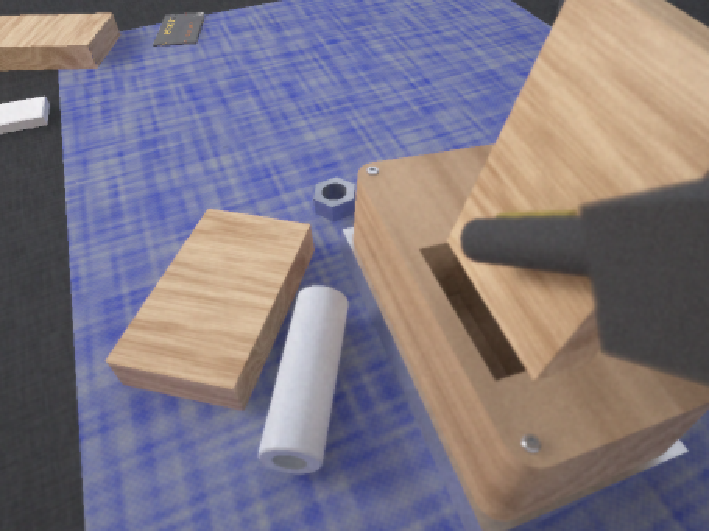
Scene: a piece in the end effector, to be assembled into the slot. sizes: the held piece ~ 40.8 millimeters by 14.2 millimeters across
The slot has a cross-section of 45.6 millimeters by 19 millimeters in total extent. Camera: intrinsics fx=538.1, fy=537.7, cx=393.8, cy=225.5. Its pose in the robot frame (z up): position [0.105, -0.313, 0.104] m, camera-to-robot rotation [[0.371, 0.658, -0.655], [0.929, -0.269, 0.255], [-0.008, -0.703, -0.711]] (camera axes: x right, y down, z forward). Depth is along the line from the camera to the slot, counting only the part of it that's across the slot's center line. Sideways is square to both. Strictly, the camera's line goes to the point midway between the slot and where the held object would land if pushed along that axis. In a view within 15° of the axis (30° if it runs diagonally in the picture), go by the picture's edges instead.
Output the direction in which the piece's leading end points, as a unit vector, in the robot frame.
[-0.04, -0.30, -0.95]

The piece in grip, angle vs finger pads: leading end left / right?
Left

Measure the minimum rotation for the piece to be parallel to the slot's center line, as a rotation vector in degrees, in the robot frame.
[10, -2, 0]

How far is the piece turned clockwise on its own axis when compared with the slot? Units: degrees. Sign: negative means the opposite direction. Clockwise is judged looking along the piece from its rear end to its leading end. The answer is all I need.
-1

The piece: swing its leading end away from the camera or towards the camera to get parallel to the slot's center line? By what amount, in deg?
6 degrees away

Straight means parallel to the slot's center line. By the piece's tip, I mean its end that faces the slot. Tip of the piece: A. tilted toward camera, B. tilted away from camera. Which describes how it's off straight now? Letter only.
A

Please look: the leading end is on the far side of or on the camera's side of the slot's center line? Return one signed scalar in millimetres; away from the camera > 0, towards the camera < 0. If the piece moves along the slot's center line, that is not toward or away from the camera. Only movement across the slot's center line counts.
-10.5

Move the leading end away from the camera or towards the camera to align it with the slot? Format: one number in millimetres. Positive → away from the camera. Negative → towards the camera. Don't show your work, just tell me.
10.5

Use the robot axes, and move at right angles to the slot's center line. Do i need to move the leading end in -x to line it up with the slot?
Yes

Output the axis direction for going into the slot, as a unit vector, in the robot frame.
[0.00, -0.12, -0.99]

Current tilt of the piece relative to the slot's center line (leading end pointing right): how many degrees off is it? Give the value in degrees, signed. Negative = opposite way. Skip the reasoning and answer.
-9

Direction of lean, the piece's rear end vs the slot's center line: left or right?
Right

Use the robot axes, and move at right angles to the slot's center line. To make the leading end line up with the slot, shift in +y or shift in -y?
+y
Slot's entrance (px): [484, 299]
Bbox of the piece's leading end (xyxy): [448, 239, 579, 379]
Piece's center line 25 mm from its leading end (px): [560, 224]
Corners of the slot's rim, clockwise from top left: [418, 248], [475, 236], [561, 359], [495, 381]
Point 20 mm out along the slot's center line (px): [501, 247]
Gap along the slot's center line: 14.3 mm
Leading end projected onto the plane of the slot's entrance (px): [495, 337]
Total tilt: 11 degrees
